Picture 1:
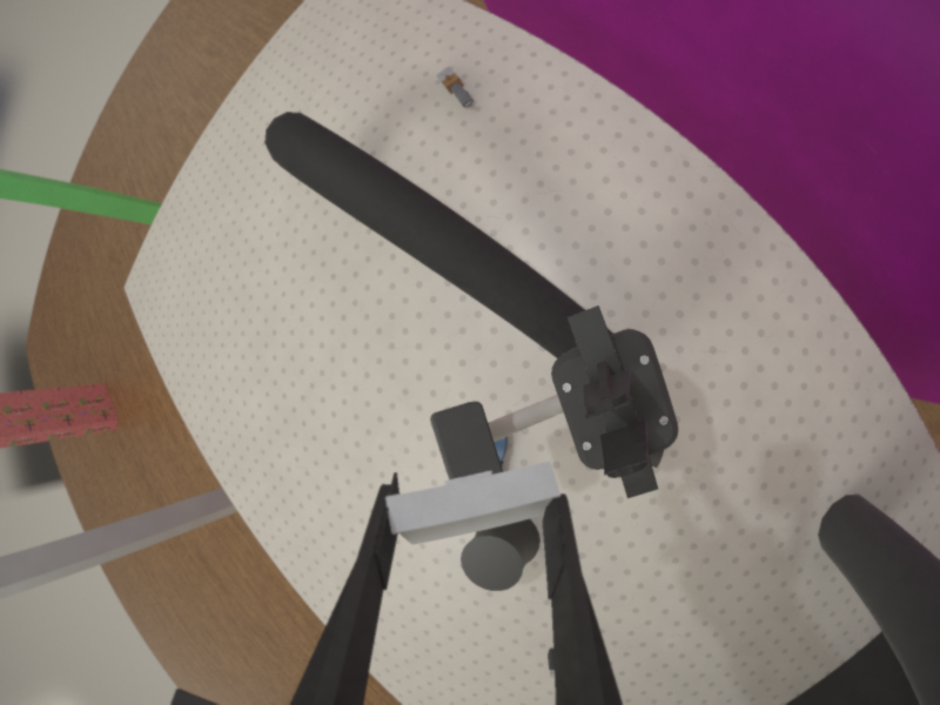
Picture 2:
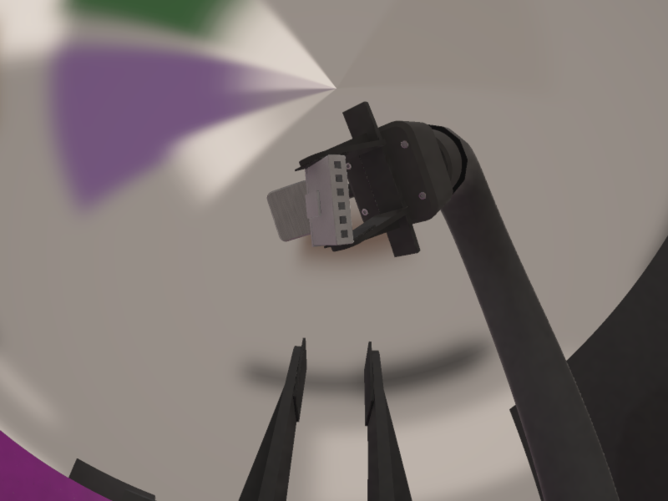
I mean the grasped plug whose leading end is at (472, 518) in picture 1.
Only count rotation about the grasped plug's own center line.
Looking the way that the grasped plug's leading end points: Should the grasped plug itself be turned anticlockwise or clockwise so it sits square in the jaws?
Clockwise
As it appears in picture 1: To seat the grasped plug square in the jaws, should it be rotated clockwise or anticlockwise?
Clockwise
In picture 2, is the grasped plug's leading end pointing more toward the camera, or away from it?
Toward
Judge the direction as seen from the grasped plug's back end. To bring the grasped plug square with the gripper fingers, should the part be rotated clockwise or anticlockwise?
Clockwise
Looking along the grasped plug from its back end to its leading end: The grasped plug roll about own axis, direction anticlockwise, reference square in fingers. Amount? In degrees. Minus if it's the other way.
16
